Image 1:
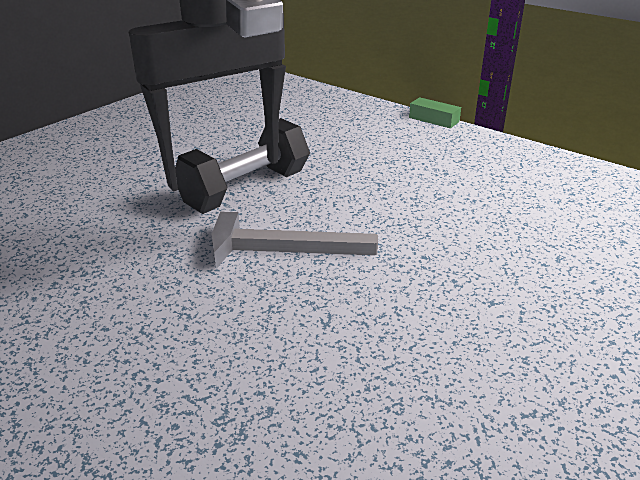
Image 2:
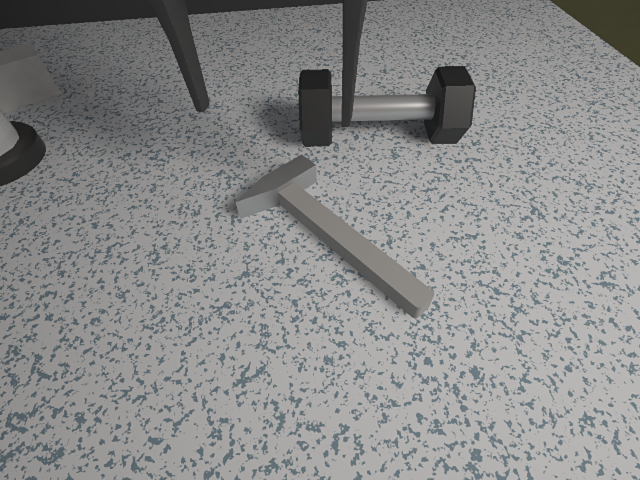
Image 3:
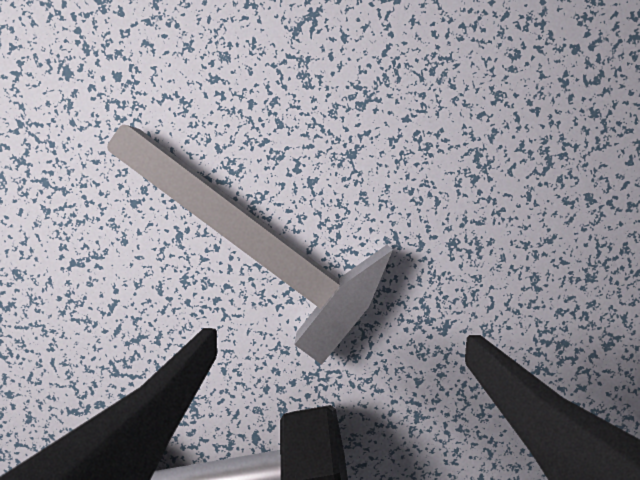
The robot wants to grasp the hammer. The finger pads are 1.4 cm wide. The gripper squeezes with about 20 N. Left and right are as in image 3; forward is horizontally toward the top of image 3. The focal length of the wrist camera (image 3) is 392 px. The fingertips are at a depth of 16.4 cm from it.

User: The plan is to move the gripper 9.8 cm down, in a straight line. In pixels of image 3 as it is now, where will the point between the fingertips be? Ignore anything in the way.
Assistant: (334, 286)

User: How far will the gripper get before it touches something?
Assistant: About 8.7 cm
